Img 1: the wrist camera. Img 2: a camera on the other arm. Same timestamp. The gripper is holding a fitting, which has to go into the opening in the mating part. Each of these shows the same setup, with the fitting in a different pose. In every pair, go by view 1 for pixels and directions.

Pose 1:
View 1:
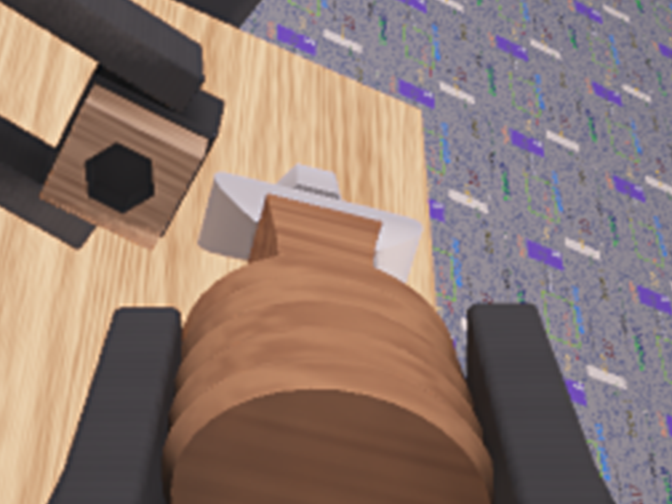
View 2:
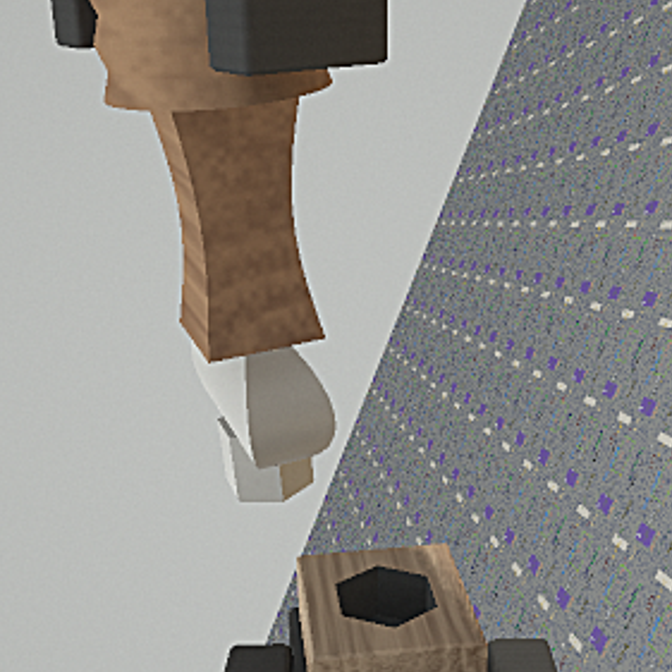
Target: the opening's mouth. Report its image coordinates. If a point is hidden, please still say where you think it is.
(119, 178)

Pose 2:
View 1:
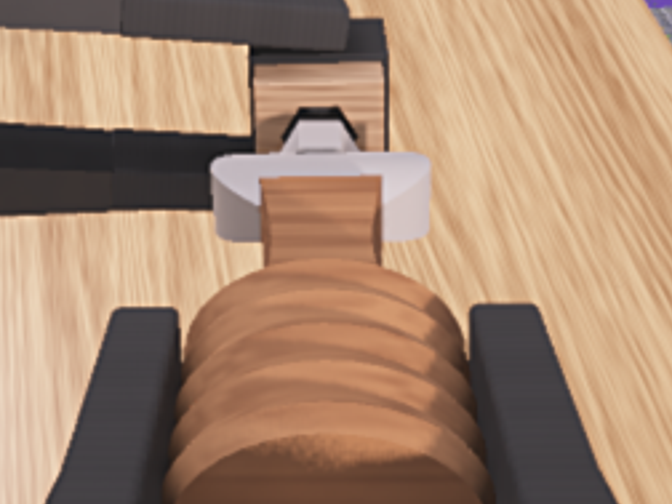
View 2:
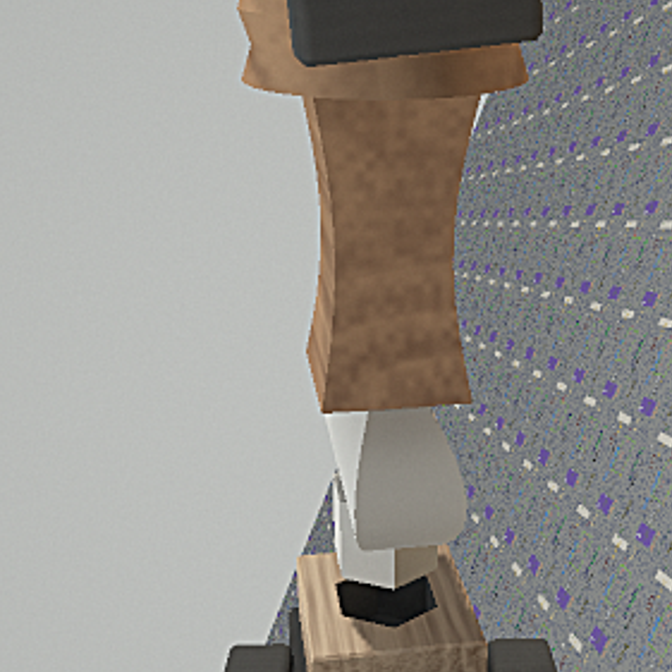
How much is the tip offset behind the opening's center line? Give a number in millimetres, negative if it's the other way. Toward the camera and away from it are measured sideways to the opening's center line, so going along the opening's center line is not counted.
0.0
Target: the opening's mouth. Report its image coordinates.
(319, 137)

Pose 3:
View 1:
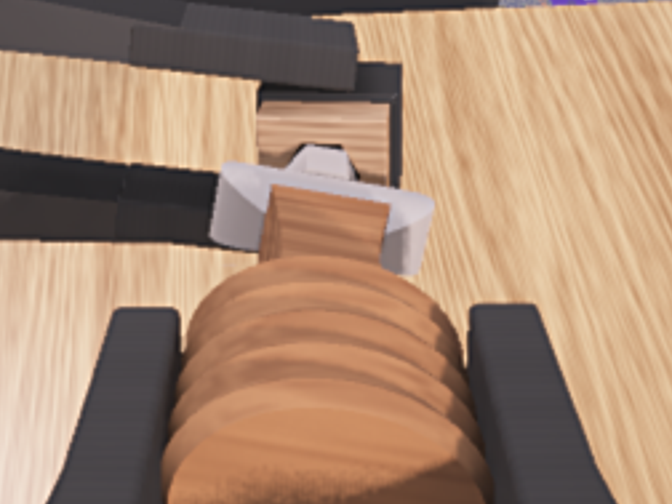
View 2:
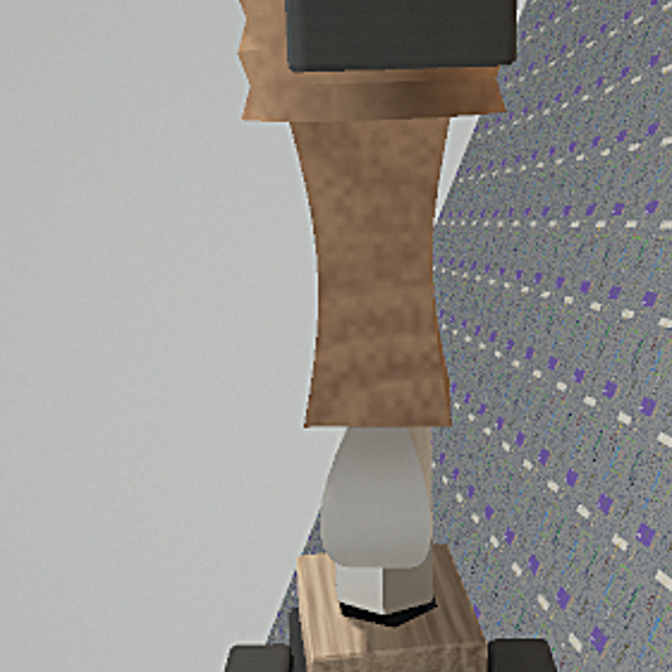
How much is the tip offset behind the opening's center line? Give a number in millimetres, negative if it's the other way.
0.1
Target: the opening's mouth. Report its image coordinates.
(321, 175)
